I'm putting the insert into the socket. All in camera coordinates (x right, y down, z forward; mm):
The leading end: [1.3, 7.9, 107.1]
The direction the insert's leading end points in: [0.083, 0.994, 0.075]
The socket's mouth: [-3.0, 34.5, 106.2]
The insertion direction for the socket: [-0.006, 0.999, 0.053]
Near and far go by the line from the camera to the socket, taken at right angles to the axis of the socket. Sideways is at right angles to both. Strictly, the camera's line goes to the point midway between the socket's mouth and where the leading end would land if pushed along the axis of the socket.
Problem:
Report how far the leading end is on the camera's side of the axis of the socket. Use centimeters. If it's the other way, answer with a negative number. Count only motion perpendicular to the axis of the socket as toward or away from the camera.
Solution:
-0.24

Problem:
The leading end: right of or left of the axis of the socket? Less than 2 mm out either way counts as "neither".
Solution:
right

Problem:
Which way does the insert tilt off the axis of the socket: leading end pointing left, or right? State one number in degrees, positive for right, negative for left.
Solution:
5

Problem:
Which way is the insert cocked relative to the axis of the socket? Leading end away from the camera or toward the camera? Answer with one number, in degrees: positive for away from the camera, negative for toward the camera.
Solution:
1
